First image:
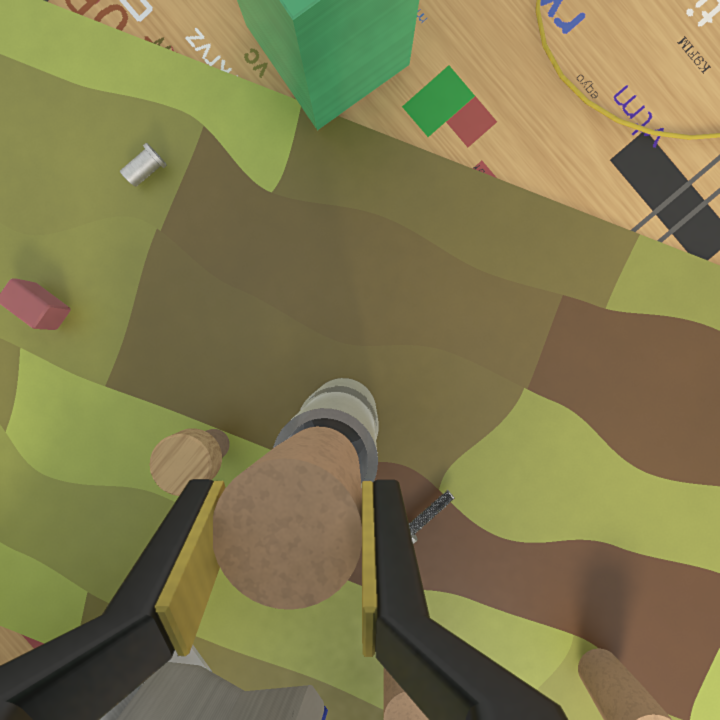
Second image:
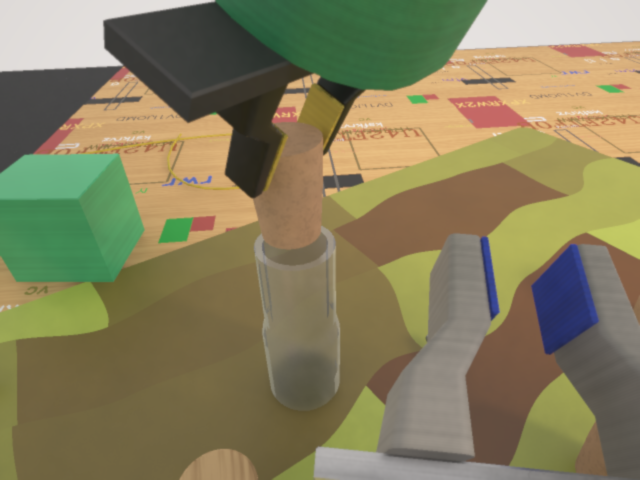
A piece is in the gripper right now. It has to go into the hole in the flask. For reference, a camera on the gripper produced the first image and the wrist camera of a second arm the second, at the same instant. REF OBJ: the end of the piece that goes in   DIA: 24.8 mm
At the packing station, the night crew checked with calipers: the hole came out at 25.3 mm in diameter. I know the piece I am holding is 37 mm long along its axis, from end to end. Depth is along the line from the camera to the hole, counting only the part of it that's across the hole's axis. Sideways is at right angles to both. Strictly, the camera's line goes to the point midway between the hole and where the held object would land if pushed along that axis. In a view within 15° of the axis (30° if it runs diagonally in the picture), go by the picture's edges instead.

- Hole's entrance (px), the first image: (324, 461)
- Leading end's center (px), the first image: (319, 466)
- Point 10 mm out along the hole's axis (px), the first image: (320, 472)
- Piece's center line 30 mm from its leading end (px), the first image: (295, 516)
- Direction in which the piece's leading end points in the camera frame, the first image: [0.04, -0.02, 1.00]
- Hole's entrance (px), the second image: (294, 243)
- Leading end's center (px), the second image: (291, 230)
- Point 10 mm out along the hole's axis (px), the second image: (293, 222)
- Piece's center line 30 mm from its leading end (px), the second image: (283, 157)
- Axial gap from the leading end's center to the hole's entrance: 6.4 mm
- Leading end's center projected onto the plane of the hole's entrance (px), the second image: (292, 244)
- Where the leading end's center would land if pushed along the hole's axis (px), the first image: (322, 459)
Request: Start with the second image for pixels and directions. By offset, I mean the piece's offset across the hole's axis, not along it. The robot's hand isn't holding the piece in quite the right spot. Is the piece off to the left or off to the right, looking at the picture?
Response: It's off to the left.
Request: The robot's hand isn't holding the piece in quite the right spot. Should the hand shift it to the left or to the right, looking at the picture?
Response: It should shift it to the right.
